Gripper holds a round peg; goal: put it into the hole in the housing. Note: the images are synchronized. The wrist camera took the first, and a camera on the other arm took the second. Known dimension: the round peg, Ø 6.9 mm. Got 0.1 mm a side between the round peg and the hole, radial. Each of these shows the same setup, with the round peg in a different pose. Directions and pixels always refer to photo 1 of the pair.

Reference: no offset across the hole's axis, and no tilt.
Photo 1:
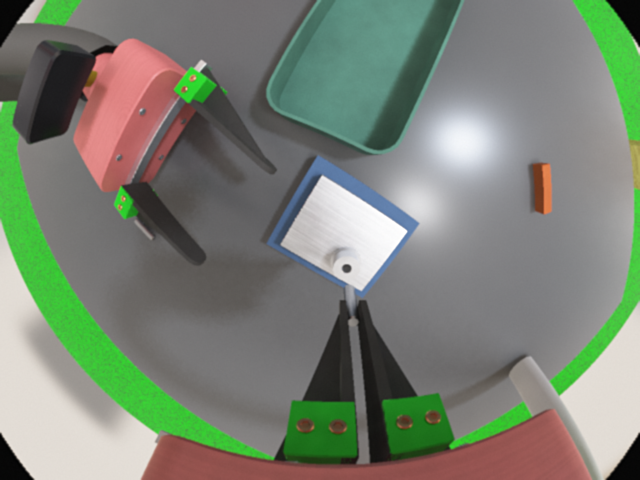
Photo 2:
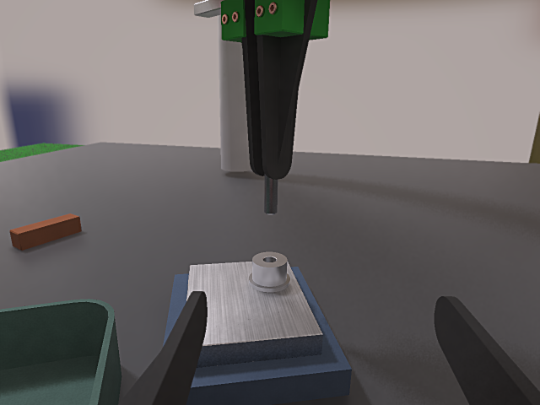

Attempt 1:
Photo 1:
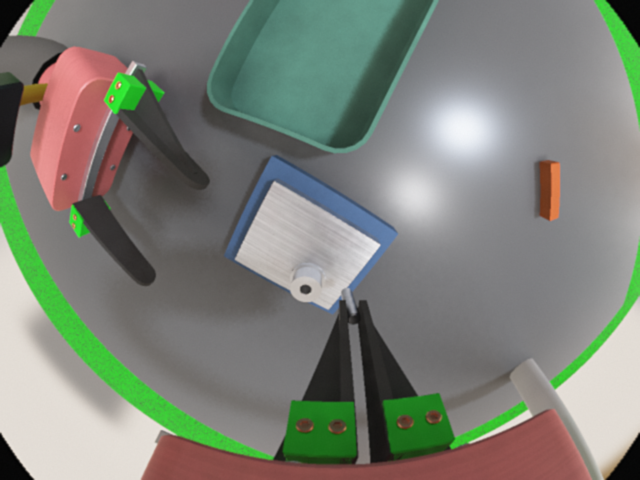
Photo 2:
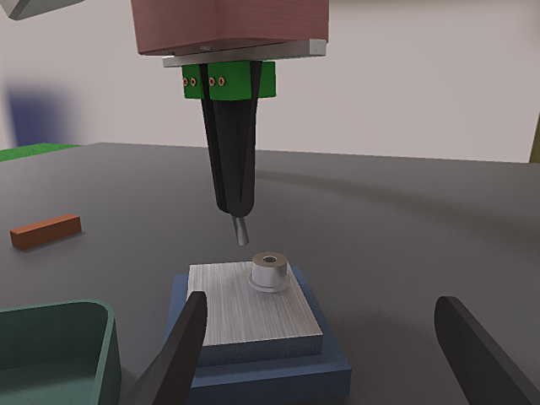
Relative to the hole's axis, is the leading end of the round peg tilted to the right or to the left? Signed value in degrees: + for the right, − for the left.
-3
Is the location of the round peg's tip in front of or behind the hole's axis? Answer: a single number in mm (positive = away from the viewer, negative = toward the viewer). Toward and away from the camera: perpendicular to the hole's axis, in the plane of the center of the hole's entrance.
0.2
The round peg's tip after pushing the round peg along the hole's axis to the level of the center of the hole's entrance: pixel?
[346, 291]
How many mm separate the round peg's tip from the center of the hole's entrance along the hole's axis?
0.7 mm
